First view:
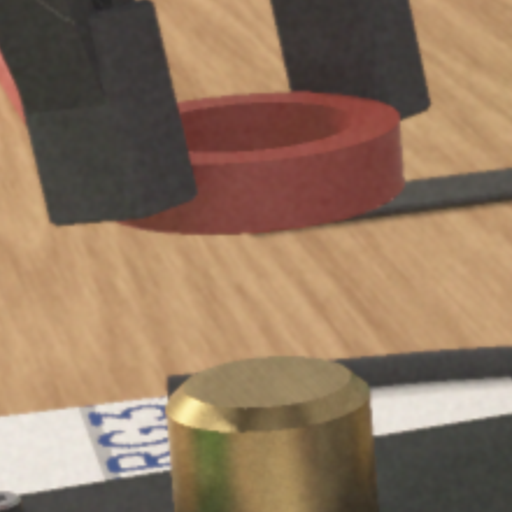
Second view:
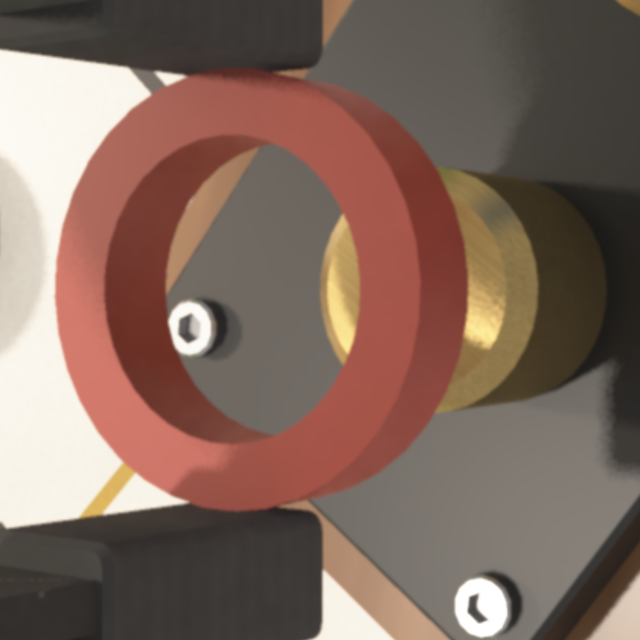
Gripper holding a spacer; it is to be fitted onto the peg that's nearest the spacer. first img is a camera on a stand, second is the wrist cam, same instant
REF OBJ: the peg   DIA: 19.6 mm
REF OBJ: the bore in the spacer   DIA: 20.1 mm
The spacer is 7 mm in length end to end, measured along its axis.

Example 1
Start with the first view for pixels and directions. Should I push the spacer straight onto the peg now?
Yes. It's lined up and straight, so guide it straight on.
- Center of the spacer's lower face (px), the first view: (252, 195)
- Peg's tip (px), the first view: (267, 381)
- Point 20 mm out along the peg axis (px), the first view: (250, 180)
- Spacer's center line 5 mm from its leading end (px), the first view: (248, 144)
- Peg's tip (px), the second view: (414, 289)
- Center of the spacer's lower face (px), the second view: (284, 289)
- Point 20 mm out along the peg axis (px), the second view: (271, 290)
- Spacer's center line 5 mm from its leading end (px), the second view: (242, 289)
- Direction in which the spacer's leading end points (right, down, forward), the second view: [0.44, 0.00, 0.90]
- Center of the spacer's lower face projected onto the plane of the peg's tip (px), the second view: (415, 289)
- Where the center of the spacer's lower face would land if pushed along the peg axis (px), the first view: (267, 381)
